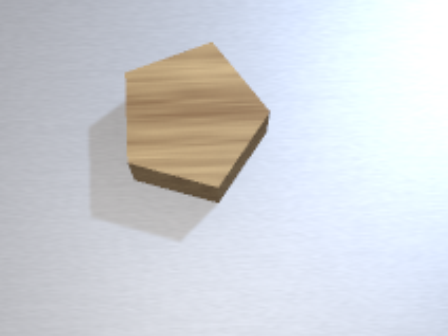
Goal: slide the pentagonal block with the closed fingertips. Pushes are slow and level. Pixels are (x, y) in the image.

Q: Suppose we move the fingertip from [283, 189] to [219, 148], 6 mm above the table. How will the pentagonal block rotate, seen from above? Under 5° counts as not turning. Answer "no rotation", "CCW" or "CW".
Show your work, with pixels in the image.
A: In the image, it goes mostly left.
The center of mass is at [191, 125]. Projected to the push's height, it's at [192, 131].
The push's line passes through the center of mass.
Pushing left, through the center of mass, slides it with almost no turn.
Answer: no rotation
